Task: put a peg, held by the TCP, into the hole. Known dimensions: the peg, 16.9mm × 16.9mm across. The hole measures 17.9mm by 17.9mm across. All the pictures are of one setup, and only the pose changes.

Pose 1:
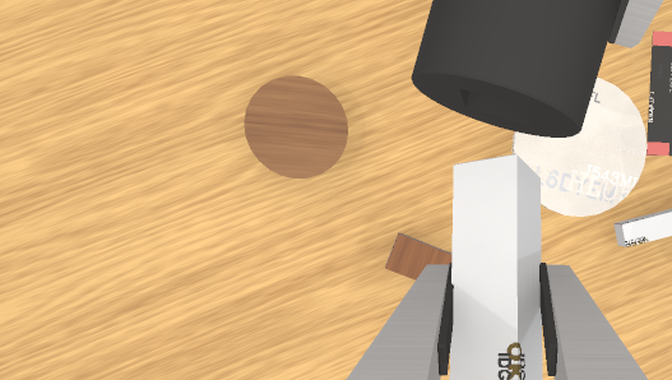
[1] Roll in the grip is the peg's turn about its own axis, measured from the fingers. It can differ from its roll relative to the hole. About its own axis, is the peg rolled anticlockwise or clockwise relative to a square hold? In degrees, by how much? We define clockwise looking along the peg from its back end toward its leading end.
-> Anticlockwise, 23°
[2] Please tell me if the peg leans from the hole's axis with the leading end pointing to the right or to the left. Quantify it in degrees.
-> Left, 15°

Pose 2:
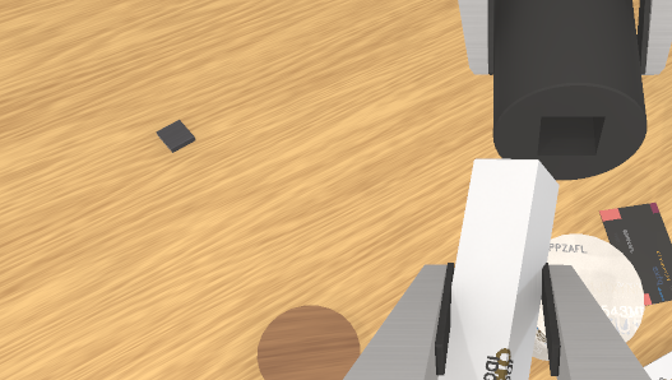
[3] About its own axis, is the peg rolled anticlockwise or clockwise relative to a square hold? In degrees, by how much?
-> Anticlockwise, 22°
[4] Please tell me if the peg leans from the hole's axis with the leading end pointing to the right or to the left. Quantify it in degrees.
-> Right, 11°

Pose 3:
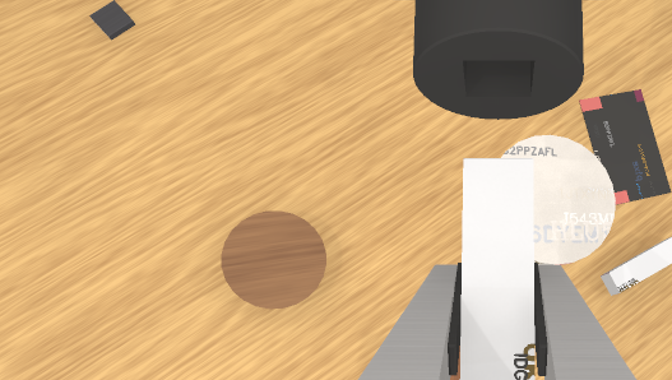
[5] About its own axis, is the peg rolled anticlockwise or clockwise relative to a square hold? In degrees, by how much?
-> 0°
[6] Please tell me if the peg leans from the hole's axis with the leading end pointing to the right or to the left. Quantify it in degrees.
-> 0°

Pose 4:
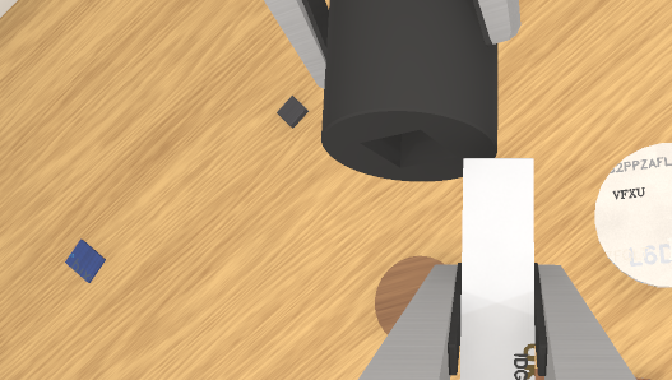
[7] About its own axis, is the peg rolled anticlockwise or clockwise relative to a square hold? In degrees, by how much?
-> 0°
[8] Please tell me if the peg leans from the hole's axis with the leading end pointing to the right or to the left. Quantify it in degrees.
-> 0°

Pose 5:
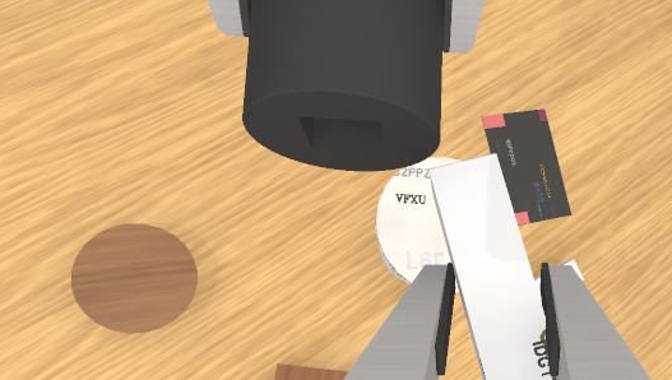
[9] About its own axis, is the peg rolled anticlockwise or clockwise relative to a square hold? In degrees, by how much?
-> Clockwise, 3°
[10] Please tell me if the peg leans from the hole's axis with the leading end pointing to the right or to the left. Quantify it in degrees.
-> Left, 15°

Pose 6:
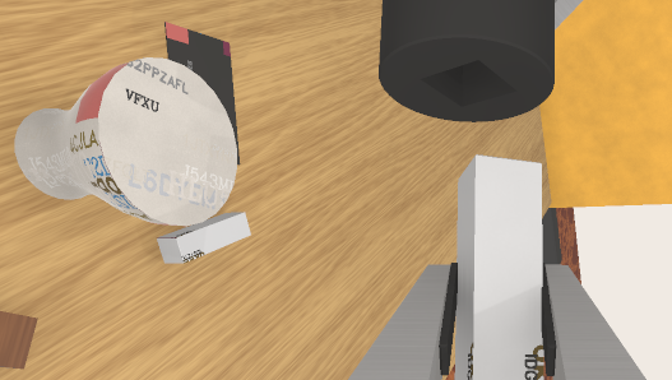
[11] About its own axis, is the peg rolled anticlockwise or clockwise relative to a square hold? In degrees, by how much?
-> Clockwise, 18°
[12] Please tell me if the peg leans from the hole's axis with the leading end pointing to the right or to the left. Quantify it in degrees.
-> Left, 1°

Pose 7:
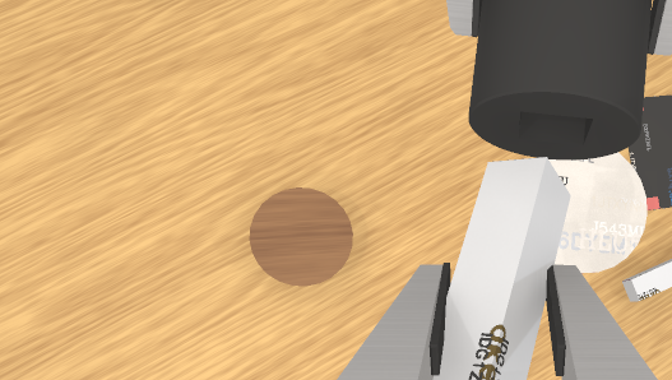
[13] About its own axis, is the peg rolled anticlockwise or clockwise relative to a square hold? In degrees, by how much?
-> Anticlockwise, 27°
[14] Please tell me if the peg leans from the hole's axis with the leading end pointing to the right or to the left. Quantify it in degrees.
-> Right, 8°

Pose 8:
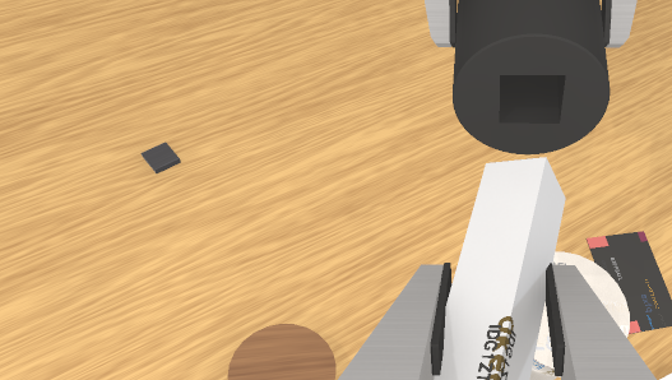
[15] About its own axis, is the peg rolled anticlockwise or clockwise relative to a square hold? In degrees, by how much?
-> Anticlockwise, 23°
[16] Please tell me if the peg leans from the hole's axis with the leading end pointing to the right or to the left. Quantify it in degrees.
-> Right, 12°
